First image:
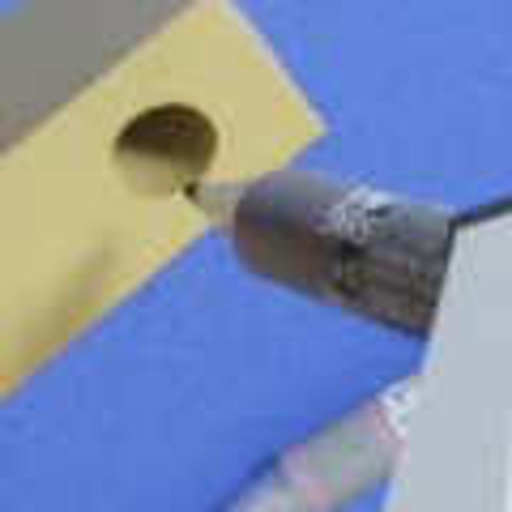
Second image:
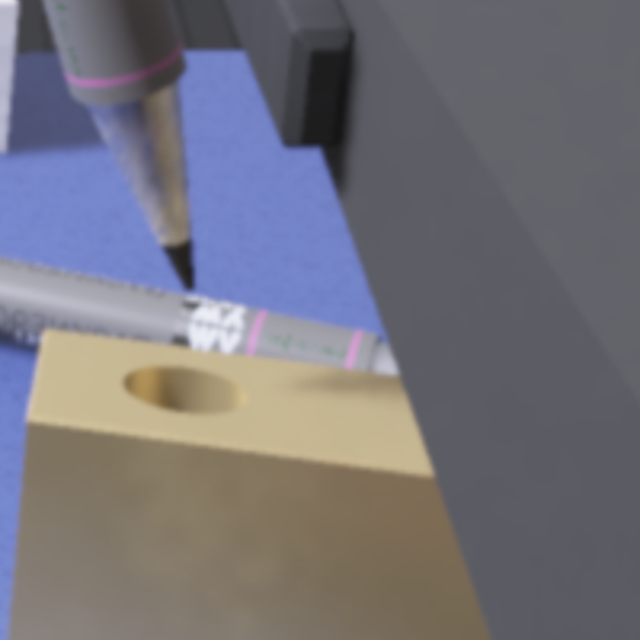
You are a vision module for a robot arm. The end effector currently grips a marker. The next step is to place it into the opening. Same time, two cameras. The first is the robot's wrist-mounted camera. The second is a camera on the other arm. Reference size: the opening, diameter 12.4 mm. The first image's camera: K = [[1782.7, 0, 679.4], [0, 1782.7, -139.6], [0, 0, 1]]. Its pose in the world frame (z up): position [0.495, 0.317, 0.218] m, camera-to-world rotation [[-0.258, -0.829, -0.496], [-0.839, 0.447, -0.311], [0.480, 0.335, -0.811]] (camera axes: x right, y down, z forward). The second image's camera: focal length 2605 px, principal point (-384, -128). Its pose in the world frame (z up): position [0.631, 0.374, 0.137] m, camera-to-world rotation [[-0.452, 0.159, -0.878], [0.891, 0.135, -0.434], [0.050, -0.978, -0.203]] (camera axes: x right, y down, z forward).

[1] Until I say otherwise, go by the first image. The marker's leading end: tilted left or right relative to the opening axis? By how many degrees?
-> left, 16.6°

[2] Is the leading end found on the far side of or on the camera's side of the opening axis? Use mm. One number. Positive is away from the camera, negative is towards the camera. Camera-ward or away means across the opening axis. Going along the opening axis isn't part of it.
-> -1

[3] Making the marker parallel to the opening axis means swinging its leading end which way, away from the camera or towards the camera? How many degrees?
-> towards, 13.7°
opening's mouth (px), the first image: (165, 151)
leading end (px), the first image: (187, 189)
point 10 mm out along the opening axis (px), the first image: (187, 193)
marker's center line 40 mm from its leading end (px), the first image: (366, 250)
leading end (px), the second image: (190, 288)
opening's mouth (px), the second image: (184, 389)
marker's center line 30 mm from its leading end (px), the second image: (112, 19)
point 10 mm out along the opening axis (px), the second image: (193, 296)
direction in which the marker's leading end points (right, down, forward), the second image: [0.31, 0.91, 0.26]
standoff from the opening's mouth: 11 mm
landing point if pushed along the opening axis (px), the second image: (179, 393)
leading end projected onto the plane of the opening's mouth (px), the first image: (162, 142)

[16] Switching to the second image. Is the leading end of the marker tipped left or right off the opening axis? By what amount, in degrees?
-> right, 19.2°

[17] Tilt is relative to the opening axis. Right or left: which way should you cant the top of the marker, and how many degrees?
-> Right, 19.2 degrees
